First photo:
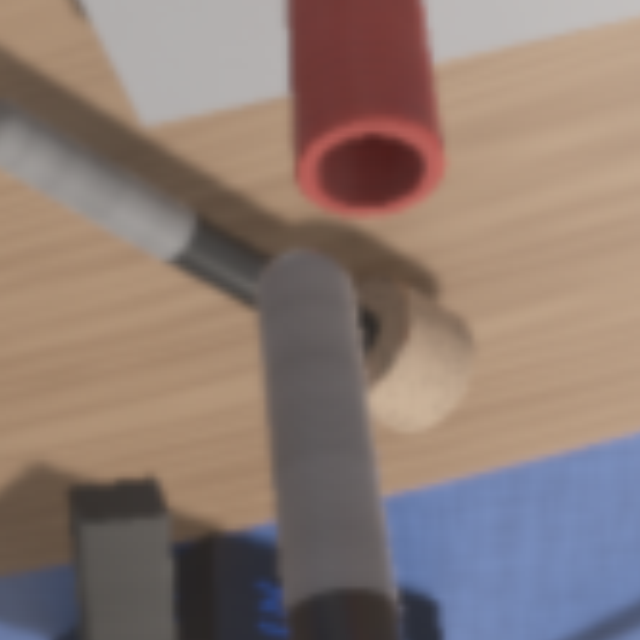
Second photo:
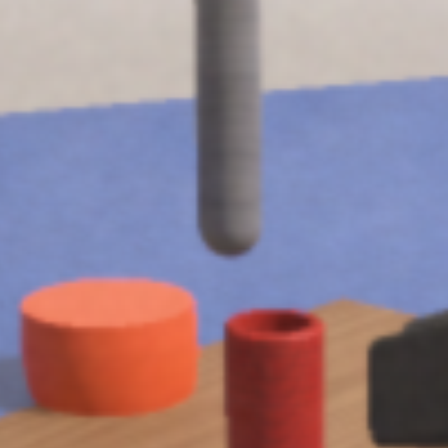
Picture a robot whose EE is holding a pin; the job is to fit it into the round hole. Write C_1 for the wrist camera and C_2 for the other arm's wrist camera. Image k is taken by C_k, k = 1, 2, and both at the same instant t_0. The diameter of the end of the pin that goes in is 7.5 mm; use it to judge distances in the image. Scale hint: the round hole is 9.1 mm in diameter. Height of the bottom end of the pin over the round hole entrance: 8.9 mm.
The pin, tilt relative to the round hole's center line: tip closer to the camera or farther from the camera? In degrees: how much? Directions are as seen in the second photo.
Closer, 3°
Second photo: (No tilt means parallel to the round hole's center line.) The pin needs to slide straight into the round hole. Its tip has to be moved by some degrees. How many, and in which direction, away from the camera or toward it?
3 degrees, away from the camera.
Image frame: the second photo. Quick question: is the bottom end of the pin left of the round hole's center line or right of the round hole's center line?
Left
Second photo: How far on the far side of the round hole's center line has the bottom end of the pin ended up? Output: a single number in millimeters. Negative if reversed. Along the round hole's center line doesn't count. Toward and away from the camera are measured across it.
-3
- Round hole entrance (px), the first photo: [370, 171]
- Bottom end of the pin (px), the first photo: [300, 263]
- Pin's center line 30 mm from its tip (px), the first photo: [340, 600]
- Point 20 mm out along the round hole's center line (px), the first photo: [389, 375]
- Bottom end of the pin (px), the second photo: [230, 256]
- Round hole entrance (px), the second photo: [274, 322]
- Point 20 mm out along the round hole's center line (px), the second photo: [273, 154]
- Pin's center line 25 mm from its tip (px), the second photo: [228, 28]
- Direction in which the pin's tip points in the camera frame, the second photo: [-0.03, 0.93, 0.36]
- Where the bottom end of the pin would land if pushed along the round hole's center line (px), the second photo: [231, 330]
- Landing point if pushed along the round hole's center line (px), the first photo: [296, 177]
